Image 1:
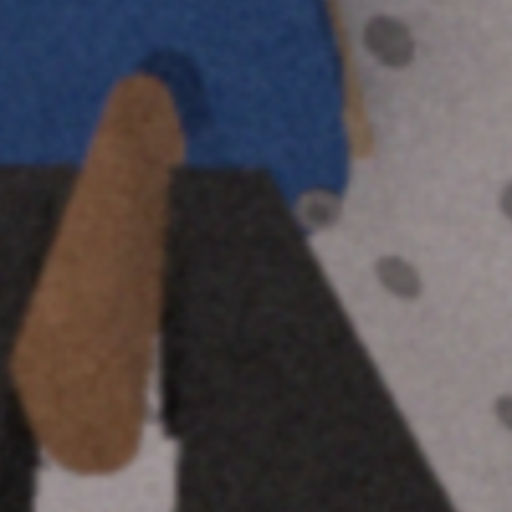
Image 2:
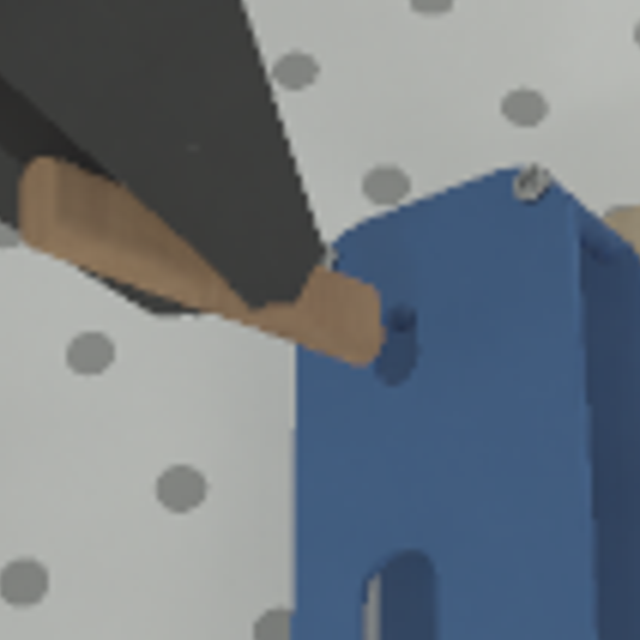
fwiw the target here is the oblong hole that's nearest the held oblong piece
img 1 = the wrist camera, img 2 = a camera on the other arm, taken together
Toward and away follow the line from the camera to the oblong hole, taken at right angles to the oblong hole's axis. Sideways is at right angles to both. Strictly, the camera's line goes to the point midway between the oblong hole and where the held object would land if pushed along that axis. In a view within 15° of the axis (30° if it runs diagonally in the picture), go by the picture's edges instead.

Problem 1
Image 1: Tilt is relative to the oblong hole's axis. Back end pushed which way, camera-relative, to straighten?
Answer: Away from the camera.
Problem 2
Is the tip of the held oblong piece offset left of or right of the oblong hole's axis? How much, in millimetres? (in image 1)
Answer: Left, 2 mm
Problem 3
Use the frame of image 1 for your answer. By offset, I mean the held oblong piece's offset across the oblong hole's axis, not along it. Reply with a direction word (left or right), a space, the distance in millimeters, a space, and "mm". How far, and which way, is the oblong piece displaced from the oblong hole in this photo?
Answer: left 2 mm
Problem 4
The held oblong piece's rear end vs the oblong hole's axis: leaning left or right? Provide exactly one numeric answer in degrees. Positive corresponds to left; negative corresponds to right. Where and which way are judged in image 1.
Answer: 0
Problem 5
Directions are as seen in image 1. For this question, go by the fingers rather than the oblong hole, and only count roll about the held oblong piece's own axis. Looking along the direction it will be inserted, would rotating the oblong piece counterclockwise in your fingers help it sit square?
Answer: No
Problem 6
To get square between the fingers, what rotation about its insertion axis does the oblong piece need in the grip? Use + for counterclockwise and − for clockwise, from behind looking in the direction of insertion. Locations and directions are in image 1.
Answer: -15°
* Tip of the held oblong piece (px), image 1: (146, 126)
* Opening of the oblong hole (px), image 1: (173, 97)
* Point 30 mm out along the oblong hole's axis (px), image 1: (142, 228)
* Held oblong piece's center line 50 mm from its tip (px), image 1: (94, 335)
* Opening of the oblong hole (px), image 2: (395, 345)
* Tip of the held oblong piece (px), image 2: (362, 324)
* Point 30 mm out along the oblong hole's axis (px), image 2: (266, 259)
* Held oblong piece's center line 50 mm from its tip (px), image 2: (99, 225)
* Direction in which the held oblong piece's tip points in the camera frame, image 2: [0.61, 0.24, 0.75]
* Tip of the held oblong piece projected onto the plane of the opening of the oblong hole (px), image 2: (404, 353)
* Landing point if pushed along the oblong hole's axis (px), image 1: (157, 87)
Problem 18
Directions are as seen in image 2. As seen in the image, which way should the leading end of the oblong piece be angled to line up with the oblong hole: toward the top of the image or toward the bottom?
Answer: bottom
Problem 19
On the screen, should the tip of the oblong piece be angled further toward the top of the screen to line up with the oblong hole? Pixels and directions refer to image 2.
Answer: No
